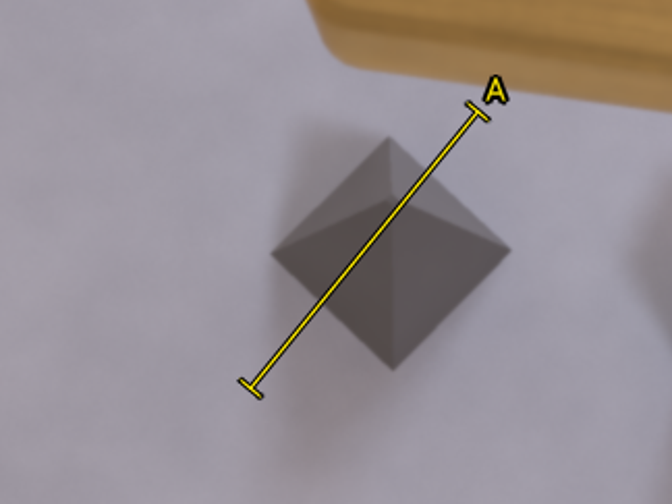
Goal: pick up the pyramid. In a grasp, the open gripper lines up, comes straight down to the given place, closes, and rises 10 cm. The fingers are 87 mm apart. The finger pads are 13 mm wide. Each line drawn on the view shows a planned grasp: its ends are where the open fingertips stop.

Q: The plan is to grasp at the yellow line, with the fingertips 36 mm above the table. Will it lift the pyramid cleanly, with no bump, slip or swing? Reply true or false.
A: true
